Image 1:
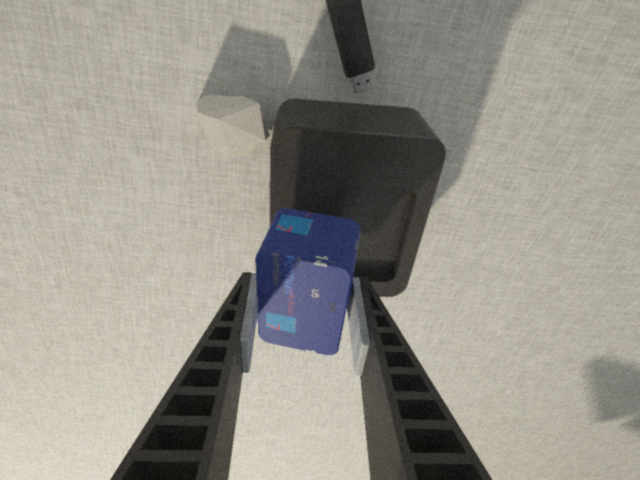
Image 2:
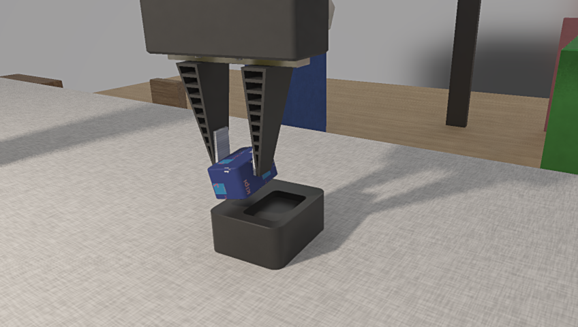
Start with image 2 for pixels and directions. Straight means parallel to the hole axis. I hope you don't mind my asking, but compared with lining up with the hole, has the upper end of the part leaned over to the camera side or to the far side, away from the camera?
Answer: Far side
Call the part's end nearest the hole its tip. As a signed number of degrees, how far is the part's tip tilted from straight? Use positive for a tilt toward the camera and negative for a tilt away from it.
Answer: +3°
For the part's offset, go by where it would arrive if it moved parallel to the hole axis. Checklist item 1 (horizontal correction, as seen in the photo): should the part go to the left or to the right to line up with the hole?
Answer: Right
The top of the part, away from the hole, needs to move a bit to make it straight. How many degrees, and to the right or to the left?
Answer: 12° to the right
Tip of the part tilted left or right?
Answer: Right
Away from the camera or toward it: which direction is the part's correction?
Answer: Toward the camera.
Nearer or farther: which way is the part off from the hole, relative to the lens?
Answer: Farther
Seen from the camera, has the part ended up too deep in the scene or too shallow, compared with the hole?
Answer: Too deep
